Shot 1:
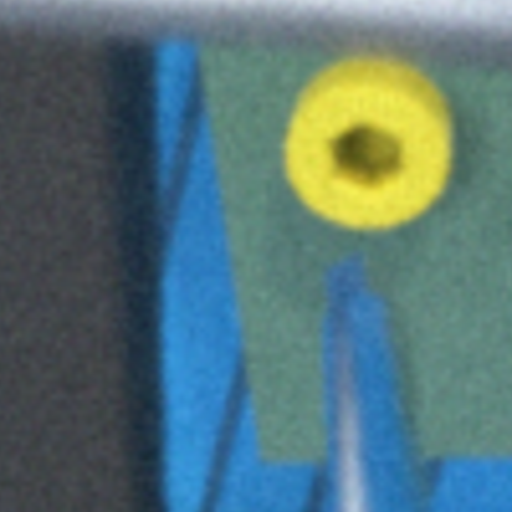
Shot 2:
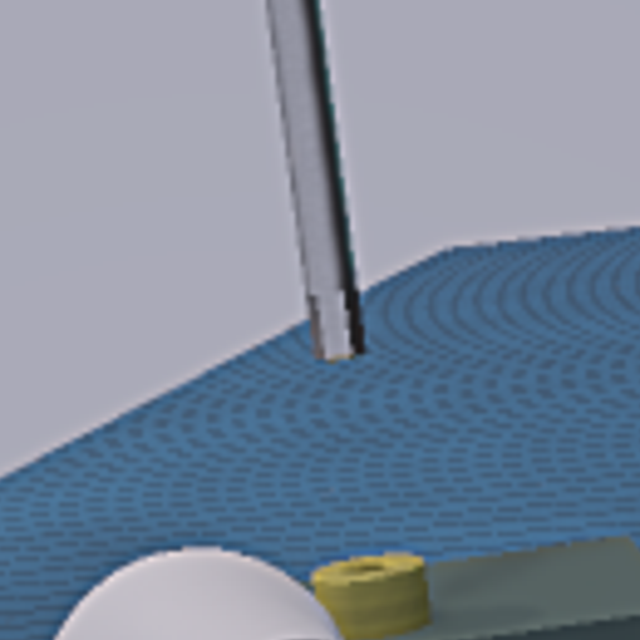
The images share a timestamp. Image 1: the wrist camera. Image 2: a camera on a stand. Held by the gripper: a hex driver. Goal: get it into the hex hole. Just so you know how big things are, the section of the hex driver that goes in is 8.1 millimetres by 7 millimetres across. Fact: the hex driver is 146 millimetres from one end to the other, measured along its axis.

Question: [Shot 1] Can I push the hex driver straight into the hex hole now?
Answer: No. Tilt the hex driver's back end 6° to the left, pivoting on its tip. Roll it 7° anticlockwise, as seen from its back end. Move the hex driver 2 mm to the left. Then push it straight in.
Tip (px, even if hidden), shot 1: (361, 285)
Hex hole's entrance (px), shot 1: (366, 160)
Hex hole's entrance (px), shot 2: (368, 566)
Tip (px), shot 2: (340, 359)
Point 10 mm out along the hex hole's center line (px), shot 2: (359, 502)
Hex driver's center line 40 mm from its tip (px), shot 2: (304, 89)
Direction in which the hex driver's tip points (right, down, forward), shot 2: [0.14, 0.97, 0.20]
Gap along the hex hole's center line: 32 mm
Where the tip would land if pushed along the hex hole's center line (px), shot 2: (367, 564)
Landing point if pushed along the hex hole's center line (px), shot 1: (381, 159)
